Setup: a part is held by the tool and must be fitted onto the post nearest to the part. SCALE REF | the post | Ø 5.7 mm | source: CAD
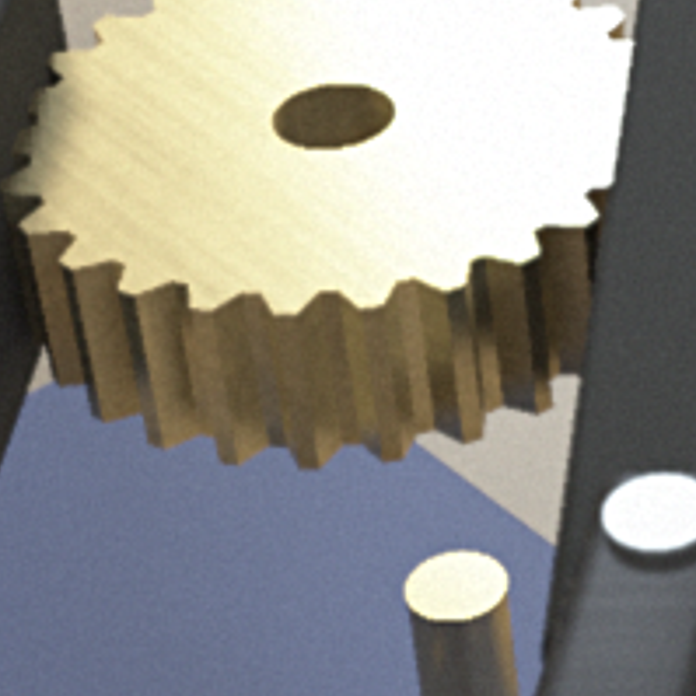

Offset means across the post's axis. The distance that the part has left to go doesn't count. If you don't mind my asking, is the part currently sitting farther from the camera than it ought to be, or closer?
farther
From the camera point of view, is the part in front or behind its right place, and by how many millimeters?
Behind, 2.4 mm
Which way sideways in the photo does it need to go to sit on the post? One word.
right
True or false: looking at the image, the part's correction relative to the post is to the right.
True
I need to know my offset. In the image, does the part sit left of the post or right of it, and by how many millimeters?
Left of it, 3.0 mm
